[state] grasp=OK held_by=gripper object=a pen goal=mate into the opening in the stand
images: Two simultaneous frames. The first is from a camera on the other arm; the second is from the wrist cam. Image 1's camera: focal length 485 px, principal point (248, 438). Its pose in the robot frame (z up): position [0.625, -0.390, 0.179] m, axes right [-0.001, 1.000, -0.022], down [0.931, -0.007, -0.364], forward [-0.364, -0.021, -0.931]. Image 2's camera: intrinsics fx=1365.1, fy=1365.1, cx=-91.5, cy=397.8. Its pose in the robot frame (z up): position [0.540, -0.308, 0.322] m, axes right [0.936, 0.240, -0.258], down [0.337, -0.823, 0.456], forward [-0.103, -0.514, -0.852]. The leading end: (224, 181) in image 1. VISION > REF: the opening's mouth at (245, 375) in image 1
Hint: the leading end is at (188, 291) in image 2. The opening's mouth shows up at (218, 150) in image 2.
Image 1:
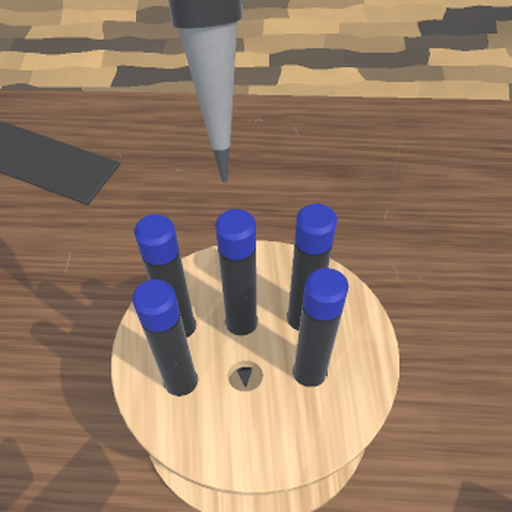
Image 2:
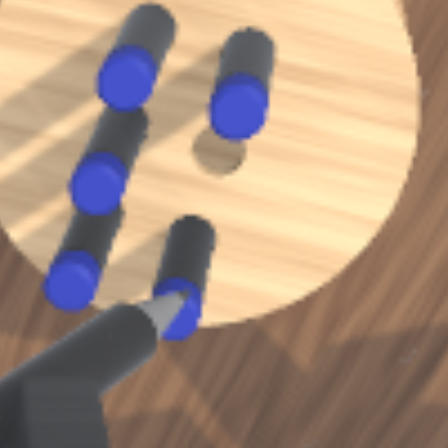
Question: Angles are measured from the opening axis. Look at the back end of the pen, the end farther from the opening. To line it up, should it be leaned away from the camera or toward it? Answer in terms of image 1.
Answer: Toward it

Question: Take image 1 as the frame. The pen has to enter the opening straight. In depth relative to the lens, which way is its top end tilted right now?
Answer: Away from the lens

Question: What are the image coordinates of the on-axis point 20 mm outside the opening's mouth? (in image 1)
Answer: (243, 339)

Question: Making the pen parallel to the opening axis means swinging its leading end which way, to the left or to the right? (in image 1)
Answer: Left

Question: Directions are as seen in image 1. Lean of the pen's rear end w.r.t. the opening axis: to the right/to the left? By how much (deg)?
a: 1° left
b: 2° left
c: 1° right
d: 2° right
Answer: b

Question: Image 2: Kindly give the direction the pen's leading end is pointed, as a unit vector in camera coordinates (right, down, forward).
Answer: [0.58, -0.36, 0.73]

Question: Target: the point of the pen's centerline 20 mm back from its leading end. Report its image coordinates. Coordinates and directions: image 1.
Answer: (208, 30)

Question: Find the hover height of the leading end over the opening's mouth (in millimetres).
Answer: 69.4 mm

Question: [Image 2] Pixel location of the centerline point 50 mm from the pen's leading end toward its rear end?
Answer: (26, 405)

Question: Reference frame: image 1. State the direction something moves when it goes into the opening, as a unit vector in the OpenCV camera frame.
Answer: [0.02, 0.36, 0.93]

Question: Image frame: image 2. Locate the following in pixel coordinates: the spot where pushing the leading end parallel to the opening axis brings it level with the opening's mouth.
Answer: (217, 158)

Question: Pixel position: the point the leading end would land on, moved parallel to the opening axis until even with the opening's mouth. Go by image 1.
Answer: (240, 376)
